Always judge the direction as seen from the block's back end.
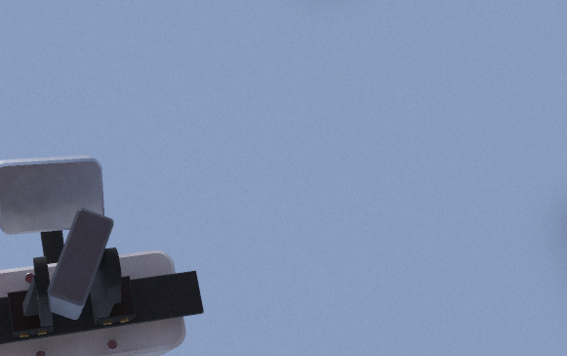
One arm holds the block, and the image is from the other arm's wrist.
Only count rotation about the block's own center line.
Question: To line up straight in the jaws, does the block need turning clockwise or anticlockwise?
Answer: Clockwise

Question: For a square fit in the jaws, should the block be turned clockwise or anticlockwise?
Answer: Clockwise
